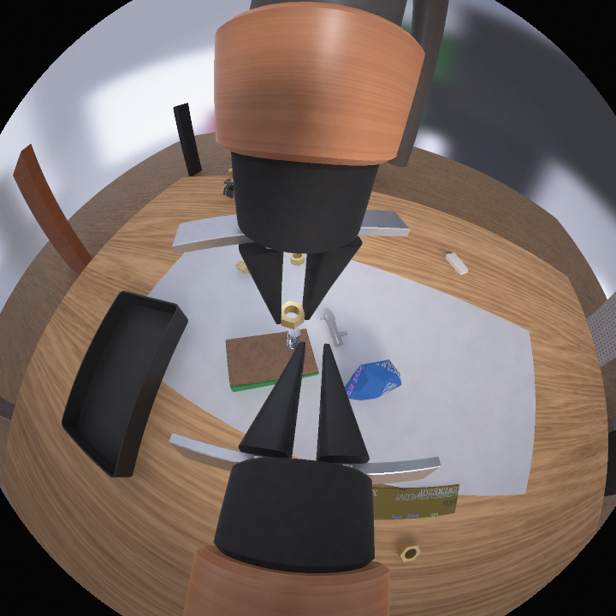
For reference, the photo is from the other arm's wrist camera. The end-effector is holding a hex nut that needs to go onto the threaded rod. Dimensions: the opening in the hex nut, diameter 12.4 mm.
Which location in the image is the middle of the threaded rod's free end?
(294, 332)
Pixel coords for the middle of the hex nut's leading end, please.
(291, 318)
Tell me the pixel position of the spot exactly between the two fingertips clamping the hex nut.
(291, 316)
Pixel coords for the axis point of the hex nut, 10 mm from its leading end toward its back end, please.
(291, 311)
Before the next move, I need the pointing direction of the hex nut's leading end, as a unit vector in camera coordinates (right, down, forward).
[-0.11, 0.56, 0.82]
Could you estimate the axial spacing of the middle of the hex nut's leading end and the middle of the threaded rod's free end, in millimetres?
23.1 mm
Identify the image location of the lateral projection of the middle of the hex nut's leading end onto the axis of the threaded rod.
(296, 318)
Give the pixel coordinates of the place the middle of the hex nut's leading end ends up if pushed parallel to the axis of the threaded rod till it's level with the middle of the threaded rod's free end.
(289, 332)
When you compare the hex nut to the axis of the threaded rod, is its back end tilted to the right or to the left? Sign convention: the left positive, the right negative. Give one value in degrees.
+2
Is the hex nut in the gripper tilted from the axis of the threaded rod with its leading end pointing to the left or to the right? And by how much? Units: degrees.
Right, 2 degrees
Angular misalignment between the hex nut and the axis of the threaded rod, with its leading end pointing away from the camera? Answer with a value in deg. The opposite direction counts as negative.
+1
